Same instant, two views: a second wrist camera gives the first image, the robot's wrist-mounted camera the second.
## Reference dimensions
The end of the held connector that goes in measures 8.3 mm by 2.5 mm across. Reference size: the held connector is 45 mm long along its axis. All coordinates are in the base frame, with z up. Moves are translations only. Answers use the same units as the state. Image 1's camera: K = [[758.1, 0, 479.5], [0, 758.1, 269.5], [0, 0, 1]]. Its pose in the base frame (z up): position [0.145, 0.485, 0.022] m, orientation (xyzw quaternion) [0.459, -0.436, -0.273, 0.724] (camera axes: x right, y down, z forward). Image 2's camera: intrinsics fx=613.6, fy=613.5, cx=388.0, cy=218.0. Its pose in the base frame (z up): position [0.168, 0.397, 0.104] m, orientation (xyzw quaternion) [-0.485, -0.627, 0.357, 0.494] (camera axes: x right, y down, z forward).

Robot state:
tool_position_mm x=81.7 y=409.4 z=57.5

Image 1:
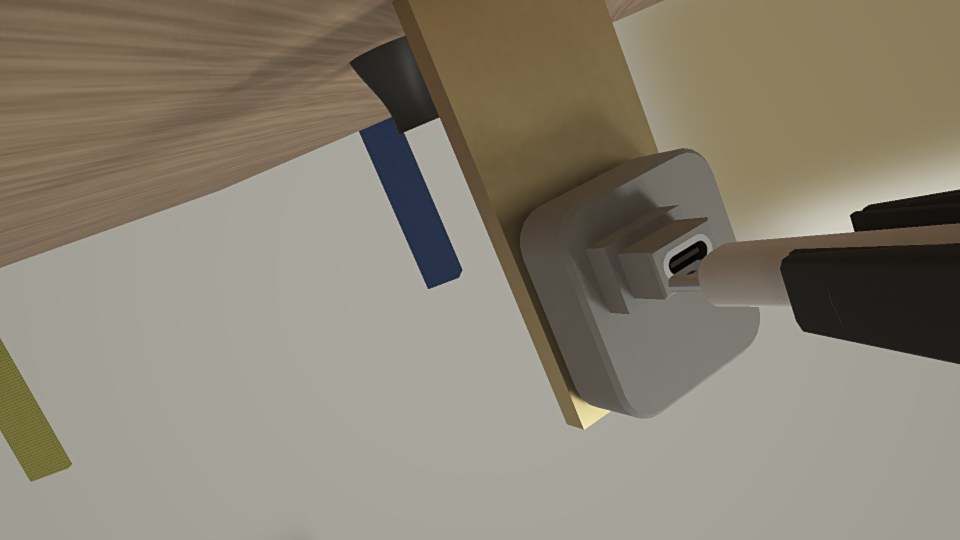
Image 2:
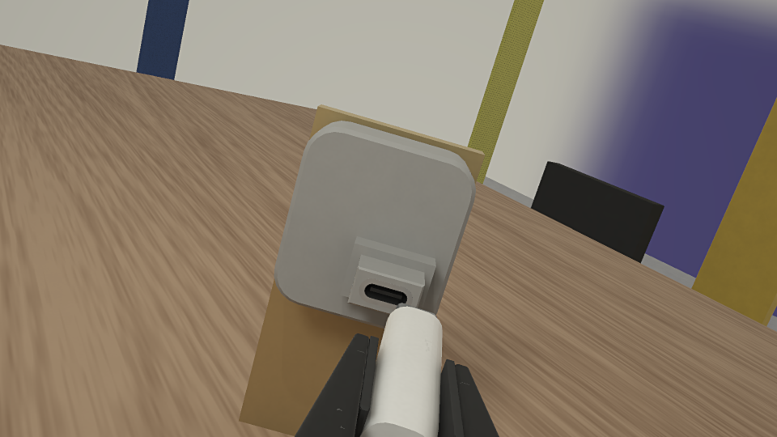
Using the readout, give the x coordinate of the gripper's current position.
81.7
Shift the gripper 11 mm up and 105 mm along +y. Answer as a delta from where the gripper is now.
x=0.0 y=105.0 z=11.0
